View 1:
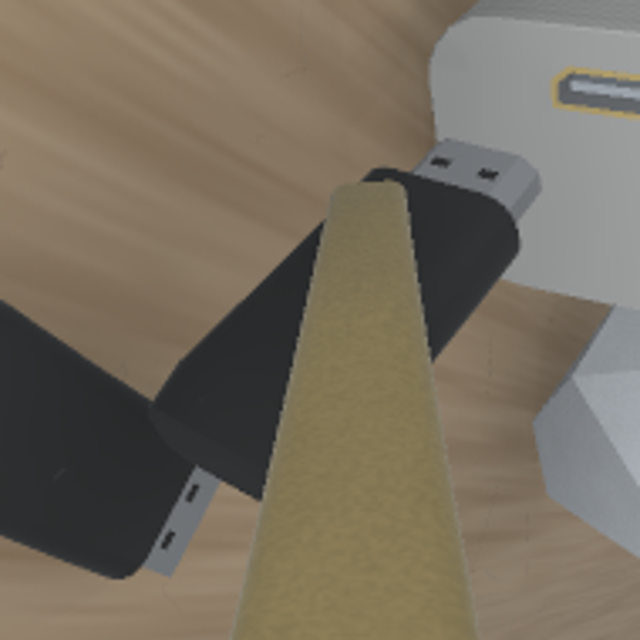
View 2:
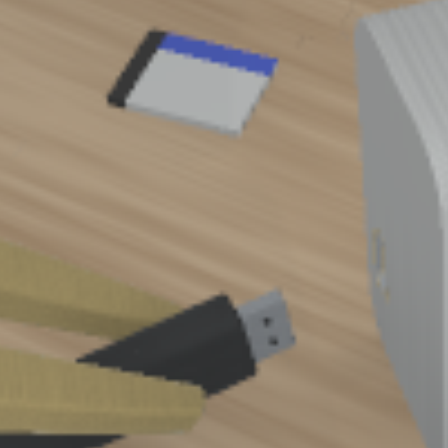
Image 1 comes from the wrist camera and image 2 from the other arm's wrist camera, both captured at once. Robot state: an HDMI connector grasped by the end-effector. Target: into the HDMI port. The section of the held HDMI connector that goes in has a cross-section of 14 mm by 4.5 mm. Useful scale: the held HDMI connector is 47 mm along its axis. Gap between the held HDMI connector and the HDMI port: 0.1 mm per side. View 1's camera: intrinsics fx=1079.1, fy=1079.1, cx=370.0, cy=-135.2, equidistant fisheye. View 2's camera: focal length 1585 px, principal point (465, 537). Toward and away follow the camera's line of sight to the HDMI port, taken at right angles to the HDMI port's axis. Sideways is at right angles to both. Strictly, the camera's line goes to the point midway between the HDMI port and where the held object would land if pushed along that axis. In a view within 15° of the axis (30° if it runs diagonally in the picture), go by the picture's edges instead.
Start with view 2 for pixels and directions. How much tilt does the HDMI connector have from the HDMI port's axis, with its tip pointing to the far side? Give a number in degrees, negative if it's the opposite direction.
1
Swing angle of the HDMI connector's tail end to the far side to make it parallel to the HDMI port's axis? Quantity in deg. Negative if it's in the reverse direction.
1
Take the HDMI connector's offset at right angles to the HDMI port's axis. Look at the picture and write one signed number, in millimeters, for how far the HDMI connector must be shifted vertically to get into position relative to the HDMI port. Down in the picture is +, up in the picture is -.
-4.7 mm
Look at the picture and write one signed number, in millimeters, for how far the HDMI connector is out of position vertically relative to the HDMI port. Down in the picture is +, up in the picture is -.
+4.7 mm
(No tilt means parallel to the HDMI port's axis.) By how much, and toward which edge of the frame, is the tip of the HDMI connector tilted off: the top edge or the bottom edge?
9° toward the top edge
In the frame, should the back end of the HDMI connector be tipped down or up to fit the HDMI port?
up
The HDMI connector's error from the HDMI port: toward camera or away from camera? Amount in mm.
Away from camera, 5.9 mm.
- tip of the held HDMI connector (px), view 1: (487, 160)
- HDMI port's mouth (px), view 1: (609, 93)
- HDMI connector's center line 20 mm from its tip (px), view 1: (386, 275)
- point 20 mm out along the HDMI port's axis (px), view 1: (543, 178)
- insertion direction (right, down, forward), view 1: [0.53, -0.30, 0.79]
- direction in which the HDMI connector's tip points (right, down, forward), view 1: [0.58, -0.42, 0.70]
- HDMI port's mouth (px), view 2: (380, 261)
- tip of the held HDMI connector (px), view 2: (285, 313)
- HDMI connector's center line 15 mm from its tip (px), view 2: (212, 347)
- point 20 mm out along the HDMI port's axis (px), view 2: (276, 289)
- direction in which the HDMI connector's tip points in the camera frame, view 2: [0.88, -0.44, 0.18]
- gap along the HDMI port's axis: 18.8 mm
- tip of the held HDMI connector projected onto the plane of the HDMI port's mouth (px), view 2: (381, 287)
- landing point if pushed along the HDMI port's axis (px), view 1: (553, 85)
